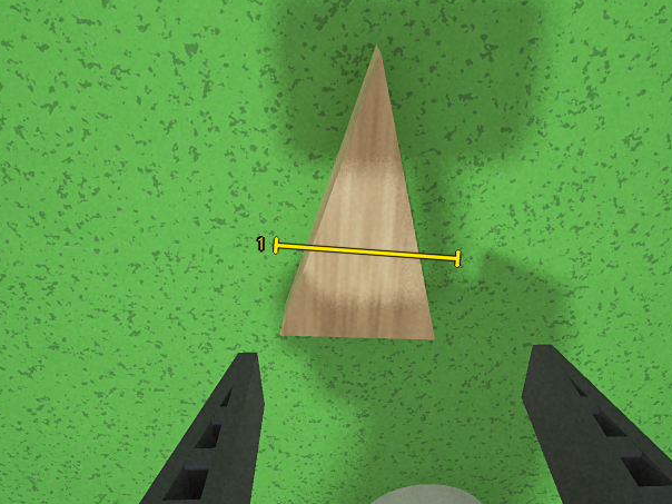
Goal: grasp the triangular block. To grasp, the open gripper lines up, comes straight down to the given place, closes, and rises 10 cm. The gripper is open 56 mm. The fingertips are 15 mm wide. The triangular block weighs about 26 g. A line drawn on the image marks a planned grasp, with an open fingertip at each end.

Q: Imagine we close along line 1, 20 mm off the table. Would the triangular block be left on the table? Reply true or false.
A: true
